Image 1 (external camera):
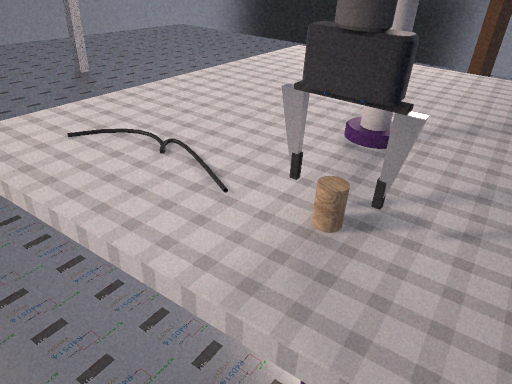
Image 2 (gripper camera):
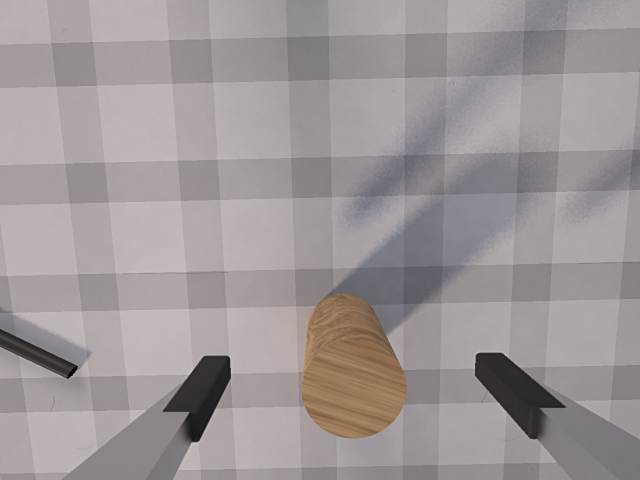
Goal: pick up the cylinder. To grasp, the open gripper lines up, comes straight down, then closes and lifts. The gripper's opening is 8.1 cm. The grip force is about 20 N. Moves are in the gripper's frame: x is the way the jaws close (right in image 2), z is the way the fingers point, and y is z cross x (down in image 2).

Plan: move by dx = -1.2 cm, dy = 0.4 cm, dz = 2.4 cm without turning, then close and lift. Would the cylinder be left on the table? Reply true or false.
false
